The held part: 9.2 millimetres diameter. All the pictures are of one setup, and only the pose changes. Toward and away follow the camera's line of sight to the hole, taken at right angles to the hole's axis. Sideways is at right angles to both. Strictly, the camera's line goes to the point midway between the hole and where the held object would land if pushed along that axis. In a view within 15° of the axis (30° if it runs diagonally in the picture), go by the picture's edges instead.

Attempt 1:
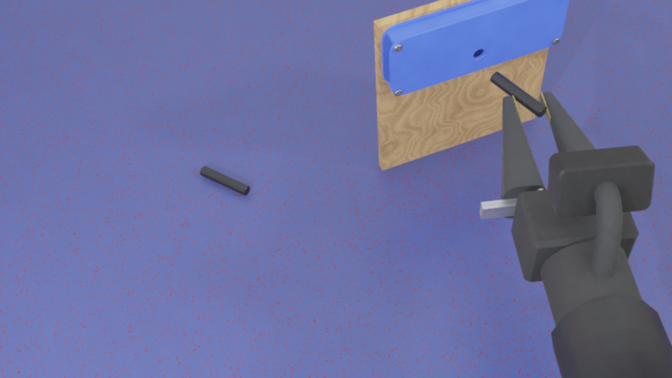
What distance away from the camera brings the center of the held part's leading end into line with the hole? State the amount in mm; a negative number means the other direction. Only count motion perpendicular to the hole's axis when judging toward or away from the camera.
-2

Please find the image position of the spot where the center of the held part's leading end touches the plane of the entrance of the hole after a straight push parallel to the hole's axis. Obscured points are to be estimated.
[479, 56]

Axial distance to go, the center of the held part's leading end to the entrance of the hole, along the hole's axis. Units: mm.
24 mm

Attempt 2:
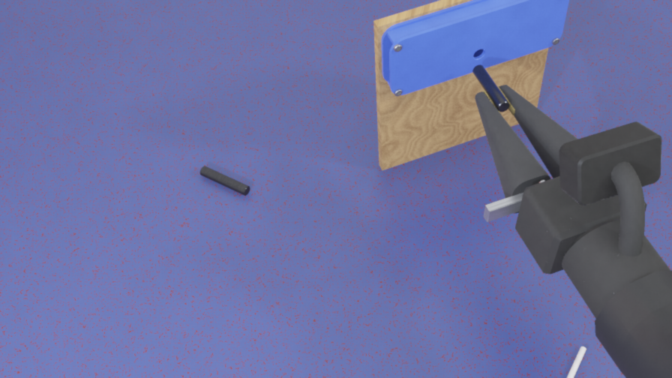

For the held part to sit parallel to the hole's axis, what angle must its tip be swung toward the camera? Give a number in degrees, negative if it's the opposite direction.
+10

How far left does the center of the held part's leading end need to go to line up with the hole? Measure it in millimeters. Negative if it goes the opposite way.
-7

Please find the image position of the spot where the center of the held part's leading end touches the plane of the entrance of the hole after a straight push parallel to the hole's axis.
[470, 58]

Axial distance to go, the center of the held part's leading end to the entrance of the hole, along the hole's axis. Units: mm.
13 mm

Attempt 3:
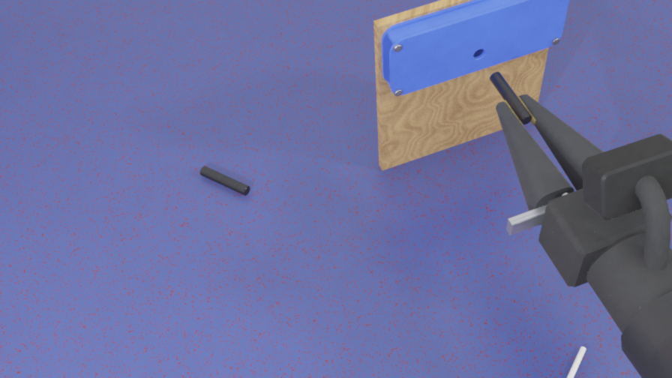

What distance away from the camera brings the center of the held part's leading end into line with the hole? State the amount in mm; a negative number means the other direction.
0

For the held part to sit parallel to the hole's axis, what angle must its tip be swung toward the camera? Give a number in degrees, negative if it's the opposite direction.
0

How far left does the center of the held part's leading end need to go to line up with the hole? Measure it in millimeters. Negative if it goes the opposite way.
0

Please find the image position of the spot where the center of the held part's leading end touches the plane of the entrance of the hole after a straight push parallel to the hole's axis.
[479, 54]

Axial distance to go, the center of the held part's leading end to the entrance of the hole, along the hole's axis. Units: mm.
25 mm

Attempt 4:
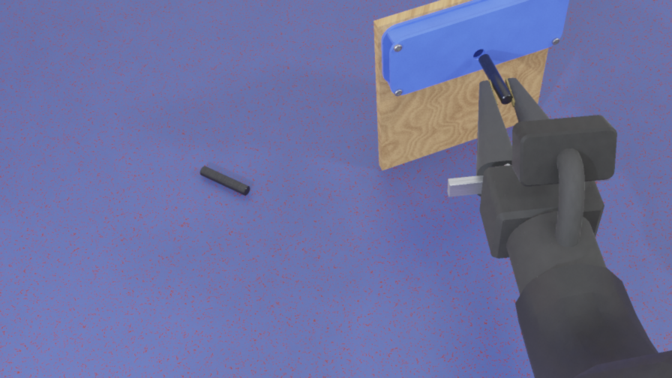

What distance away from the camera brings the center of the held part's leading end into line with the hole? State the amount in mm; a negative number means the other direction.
+1

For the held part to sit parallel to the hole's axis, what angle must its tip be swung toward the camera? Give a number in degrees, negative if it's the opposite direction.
+7

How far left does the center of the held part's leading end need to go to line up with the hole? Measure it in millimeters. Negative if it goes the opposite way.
+1

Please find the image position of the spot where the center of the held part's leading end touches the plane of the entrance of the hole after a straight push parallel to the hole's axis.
[479, 52]

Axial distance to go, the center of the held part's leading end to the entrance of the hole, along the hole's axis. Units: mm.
7 mm

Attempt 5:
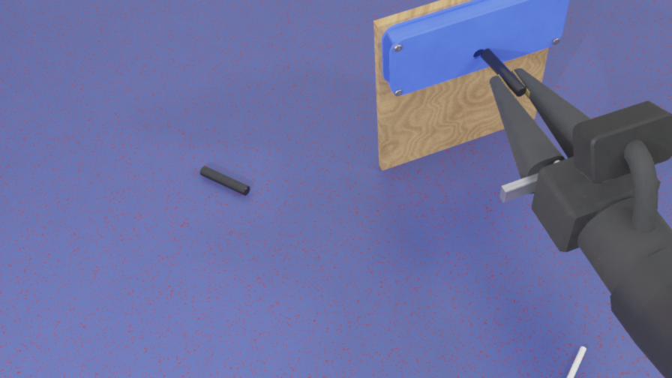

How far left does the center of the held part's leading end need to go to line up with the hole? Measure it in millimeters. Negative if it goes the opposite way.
+4

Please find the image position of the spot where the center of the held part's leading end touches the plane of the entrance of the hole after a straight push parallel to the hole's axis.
[484, 52]

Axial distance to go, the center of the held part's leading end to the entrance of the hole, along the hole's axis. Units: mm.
1 mm

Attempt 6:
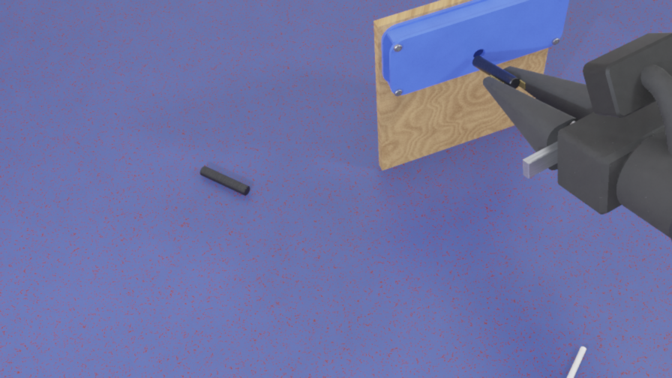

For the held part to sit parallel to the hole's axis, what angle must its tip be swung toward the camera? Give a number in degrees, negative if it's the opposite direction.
+13

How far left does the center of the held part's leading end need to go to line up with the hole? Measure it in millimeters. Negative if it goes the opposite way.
-4

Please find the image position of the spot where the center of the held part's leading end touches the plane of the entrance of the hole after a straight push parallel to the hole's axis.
[473, 56]

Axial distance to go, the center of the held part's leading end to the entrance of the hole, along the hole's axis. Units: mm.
5 mm

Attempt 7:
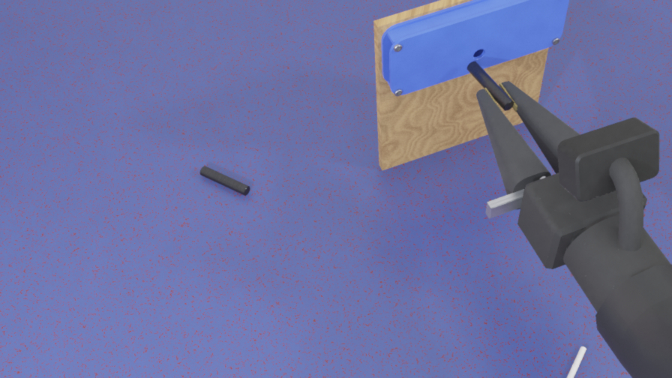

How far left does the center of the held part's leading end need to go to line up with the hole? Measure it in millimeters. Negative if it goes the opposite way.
-10

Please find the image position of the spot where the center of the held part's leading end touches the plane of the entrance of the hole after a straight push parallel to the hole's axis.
[466, 58]

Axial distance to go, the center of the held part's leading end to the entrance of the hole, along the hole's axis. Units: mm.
8 mm

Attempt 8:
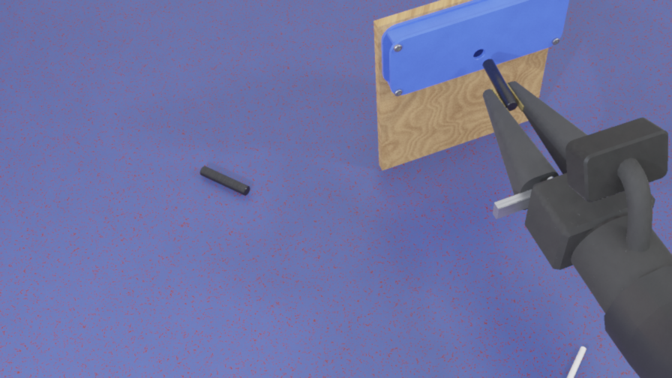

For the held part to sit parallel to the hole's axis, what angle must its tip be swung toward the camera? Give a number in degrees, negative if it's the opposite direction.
+5

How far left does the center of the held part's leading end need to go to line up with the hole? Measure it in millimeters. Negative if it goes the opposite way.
+1

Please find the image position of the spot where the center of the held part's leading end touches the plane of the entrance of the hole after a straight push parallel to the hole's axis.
[481, 53]

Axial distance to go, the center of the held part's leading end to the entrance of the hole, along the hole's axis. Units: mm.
11 mm
